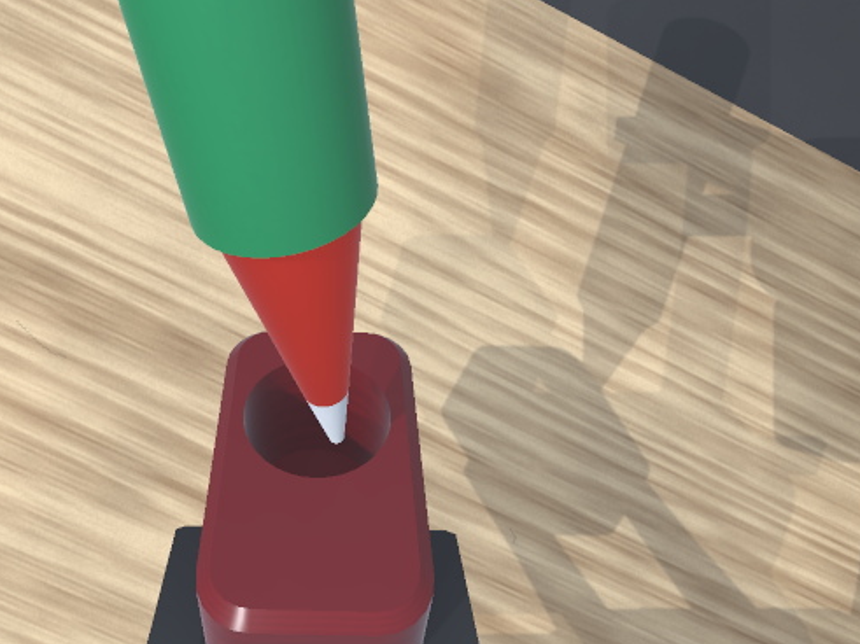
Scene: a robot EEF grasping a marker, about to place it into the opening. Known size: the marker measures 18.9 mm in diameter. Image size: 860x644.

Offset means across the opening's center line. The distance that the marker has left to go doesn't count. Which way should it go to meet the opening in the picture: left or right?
Left
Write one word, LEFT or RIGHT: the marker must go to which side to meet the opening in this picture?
LEFT
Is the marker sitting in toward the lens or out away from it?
in
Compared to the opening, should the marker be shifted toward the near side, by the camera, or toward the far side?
Toward the far side, 8.3 mm.
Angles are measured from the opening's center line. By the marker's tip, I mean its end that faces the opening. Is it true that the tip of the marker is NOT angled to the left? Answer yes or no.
yes
